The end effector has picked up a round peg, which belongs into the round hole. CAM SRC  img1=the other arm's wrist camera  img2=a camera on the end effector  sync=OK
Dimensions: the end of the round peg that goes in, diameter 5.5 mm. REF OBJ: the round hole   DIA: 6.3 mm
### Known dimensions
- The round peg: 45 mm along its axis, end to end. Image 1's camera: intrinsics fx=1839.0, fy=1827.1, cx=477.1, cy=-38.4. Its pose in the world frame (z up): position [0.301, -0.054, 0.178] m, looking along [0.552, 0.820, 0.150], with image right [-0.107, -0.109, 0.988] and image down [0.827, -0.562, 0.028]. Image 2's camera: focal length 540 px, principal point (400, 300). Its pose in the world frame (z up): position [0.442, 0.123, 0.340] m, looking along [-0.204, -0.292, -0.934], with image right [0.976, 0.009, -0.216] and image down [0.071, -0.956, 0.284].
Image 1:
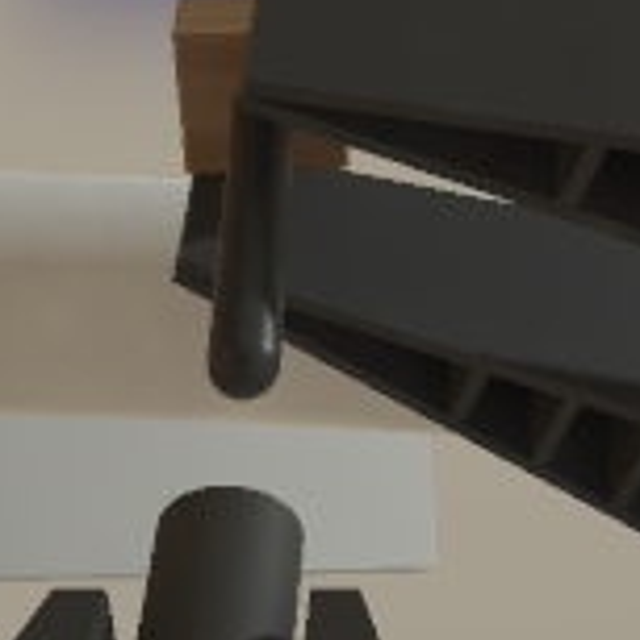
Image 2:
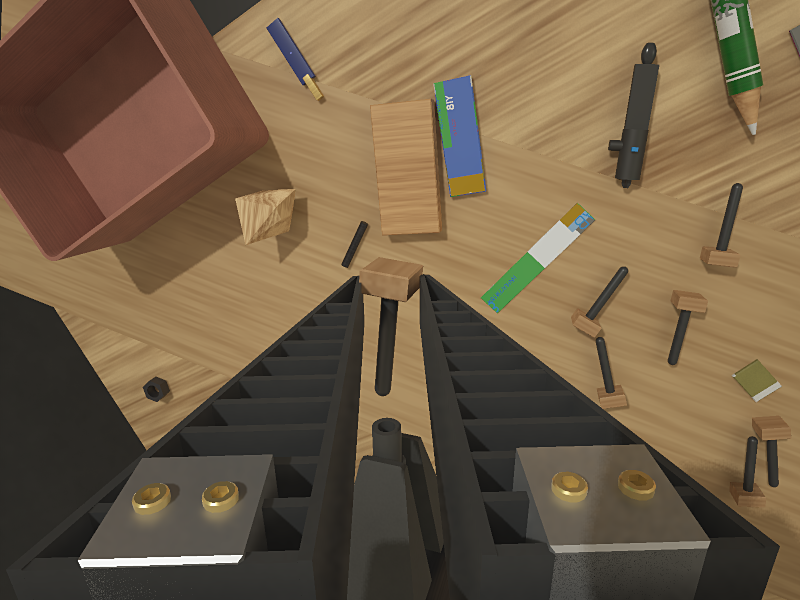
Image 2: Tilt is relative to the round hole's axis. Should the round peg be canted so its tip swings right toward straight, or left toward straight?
Right
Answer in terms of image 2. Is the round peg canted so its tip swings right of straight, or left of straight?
Left
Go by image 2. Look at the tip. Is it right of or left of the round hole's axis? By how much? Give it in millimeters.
1.1 mm left
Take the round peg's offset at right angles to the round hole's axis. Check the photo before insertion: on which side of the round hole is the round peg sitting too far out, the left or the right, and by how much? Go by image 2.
The left, 1.1 mm
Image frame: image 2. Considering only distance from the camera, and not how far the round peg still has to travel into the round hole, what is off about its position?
It is too far from the camera
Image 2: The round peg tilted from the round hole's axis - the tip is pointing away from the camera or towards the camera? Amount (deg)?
1.6 deg towards
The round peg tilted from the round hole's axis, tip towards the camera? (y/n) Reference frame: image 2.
Yes
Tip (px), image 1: (242, 388)
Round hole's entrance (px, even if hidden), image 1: (230, 534)
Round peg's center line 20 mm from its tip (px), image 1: (254, 221)
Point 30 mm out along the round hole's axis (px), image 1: (271, 234)
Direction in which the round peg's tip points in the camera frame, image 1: [0.06, 0.49, -0.87]
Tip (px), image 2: (382, 395)
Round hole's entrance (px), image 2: (386, 426)
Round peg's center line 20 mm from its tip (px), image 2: (386, 340)
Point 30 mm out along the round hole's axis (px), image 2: (384, 348)
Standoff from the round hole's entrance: 12.0 mm
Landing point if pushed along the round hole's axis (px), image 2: (383, 424)
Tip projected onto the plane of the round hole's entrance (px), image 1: (222, 521)
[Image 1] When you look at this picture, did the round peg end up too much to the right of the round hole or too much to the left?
left
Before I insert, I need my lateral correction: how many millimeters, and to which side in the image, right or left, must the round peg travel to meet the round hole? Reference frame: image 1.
0.6 mm, right
